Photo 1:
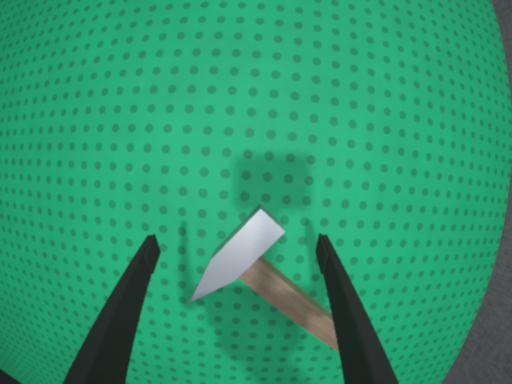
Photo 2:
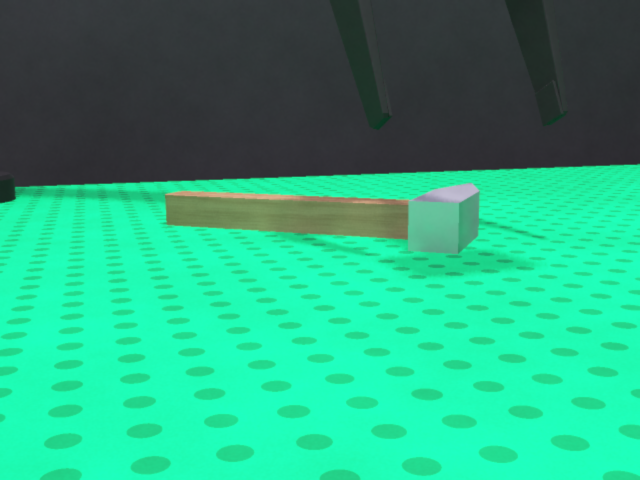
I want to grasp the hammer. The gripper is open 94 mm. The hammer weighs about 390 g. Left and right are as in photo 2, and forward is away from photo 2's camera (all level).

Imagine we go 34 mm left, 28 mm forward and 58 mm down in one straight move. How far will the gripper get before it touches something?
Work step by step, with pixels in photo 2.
Path of the gripper's tip: (472, 121) to (396, 231)
Height above the table: 61 mm to 4 mm
After 58 mm, a finger hits the hammer at (474, 187).
Answer: About 58 mm
